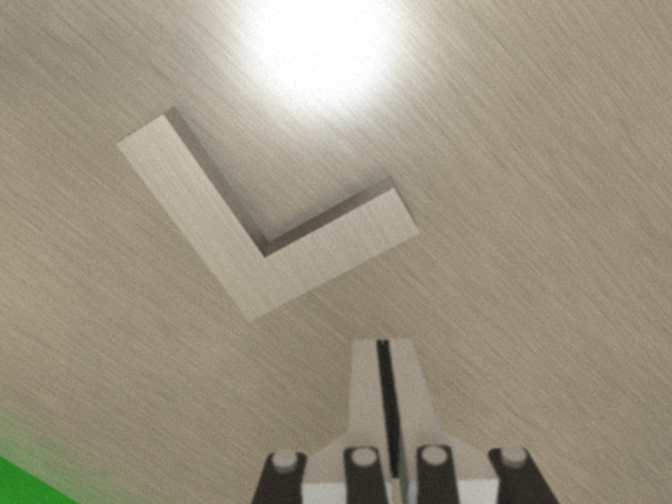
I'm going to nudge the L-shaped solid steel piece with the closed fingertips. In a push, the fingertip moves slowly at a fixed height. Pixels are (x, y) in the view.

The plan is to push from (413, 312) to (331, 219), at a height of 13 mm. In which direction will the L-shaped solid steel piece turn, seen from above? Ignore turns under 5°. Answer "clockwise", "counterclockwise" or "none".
counterclockwise
